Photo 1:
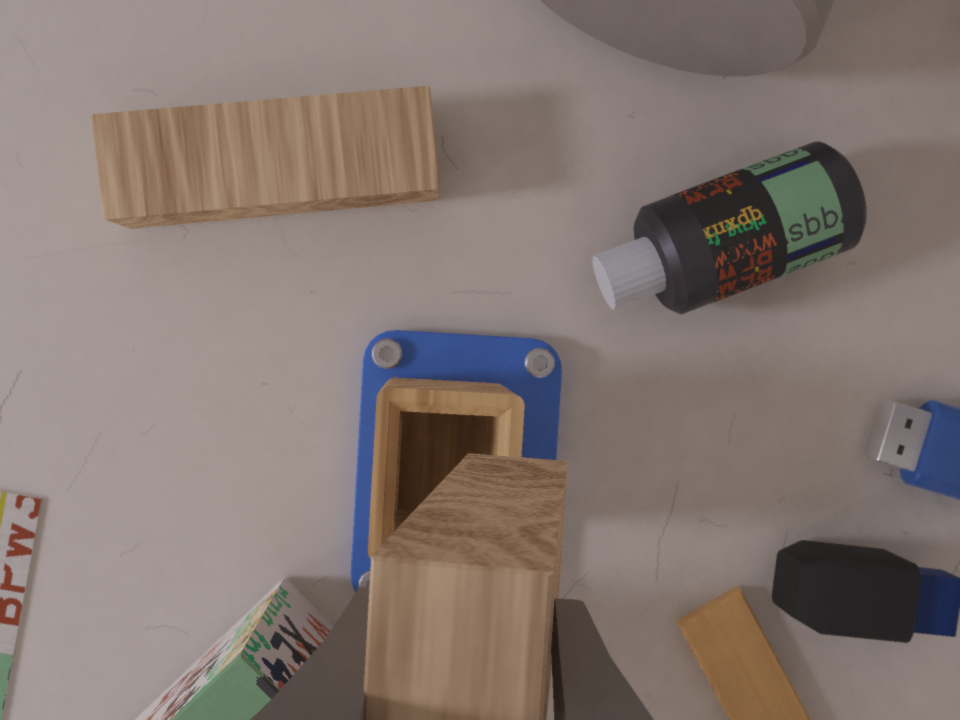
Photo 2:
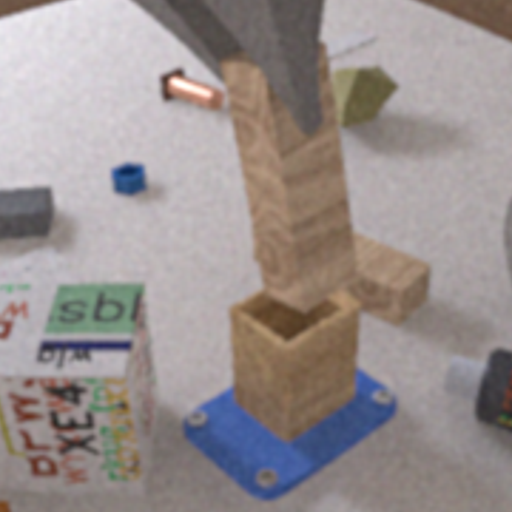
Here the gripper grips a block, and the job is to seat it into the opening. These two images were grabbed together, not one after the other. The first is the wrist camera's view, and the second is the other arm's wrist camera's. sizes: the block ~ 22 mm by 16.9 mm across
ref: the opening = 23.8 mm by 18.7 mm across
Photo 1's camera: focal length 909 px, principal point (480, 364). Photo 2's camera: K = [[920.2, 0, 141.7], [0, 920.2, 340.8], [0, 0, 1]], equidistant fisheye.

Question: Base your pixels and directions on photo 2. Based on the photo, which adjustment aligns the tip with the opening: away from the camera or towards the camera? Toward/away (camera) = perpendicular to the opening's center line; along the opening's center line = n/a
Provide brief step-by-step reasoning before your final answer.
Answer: Tip at (311, 287), opening at (295, 306)
Gap along the axis ≈ 15.8 mm
Pushed straight in, it lands at (311, 329)
Its miss has a component of 23.0 px towards the camera
Scale that way ≈ 2.08 px/mm
Offset = 23.0 / 2.08 = 11.1 mm
Final answer: Away
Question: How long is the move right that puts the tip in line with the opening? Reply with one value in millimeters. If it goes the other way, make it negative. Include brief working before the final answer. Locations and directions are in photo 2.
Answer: Tip at (311, 287), opening at (295, 306)
Gap along the axis ≈ 15.8 mm
Pushed straight in, it lands at (311, 329)
Its miss has a component of 16.1 px right
Scale that way ≈ 3.28 px/mm
Offset = 16.1 / 3.28 = 4.9 mm
Final answer: -4.9
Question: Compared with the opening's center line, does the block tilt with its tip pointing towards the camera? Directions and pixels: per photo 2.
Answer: Yes
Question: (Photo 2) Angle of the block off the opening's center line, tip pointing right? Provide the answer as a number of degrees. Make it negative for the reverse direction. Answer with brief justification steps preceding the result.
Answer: Tip at (311, 287)
50 mm back along its center line: (286, 125)
If it were straight, that would be at (311, 132)
The difference has a component of 25.8 px left
At about 3.83 px/mm, that's 25.8 / 3.83 = 6.7 mm
Its rear end leans asin(6.7 / 50) = 8° that way, so its tip points right
Final answer: +8
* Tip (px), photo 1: (513, 521)
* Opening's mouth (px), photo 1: (446, 478)
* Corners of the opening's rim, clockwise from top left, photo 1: (399, 411), (500, 417), (492, 544), (392, 539)
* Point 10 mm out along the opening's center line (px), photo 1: (447, 487)
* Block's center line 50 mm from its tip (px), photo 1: (479, 612)
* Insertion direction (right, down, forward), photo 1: [-0.06, -0.03, 1.00]
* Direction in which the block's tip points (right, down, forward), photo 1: [0.11, -0.04, 0.99]
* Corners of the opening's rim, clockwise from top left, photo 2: (246, 308), (301, 277), (343, 303), (287, 337)
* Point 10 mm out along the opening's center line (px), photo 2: (295, 280)
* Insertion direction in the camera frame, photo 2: [0.10, 0.76, 0.64]
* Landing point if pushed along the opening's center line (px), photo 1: (505, 503)
